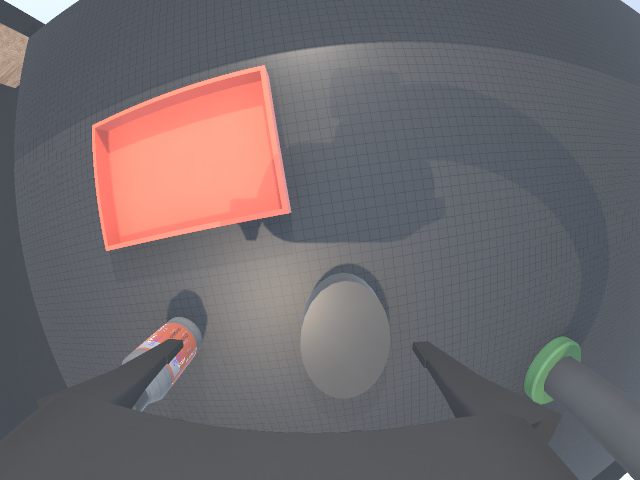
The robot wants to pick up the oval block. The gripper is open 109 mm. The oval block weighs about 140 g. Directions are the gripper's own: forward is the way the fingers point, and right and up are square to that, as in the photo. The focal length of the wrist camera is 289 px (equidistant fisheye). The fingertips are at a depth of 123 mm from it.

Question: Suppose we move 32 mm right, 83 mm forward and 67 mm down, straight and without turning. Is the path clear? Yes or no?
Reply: Yes

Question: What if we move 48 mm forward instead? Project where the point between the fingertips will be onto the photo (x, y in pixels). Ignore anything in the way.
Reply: [300, 311]

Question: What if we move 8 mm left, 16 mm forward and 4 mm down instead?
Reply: [281, 341]
